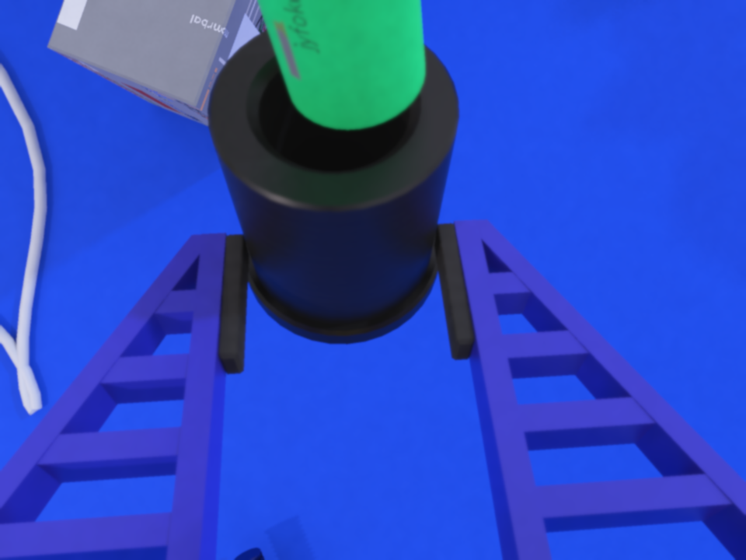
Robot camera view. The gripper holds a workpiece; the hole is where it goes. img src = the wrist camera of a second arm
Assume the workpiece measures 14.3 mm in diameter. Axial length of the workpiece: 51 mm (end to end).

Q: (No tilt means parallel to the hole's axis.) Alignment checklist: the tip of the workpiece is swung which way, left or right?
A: right
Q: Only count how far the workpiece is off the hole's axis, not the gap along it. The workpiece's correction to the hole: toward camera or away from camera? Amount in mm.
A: Toward camera, 1.3 mm.
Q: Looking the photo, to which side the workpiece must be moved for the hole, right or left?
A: Left
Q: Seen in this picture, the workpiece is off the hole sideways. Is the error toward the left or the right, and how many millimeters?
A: Toward the right, 2.4 mm
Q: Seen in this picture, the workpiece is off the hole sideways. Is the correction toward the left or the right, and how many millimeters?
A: Toward the left, 2.4 mm
